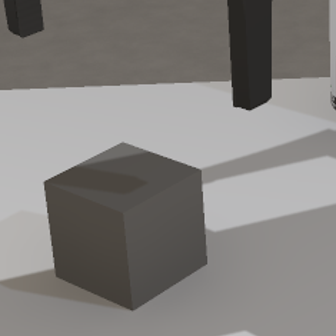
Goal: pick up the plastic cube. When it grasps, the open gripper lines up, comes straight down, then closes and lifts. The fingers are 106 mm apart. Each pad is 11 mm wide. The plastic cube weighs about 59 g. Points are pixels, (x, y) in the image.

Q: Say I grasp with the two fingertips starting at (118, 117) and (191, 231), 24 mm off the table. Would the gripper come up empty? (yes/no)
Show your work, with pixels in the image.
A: Way in: clear.
The fingers overlap it by 16 mm from their tips.
They meet a corner or a slope.
That's too steep for friction to hold.
Answer: yes
